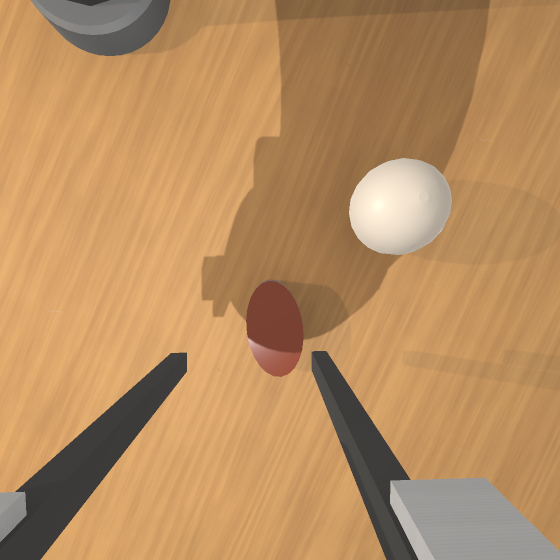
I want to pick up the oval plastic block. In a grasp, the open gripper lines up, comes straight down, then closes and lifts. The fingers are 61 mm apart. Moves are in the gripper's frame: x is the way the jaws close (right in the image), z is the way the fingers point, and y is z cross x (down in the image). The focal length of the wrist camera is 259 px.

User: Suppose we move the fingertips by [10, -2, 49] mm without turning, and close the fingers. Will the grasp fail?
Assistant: Yes

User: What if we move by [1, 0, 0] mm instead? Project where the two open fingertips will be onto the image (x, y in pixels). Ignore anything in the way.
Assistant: [189, 361] and [314, 360]

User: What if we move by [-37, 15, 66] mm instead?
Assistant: [165, 349] and [248, 348]

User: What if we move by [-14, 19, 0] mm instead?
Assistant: [159, 400] and [283, 398]
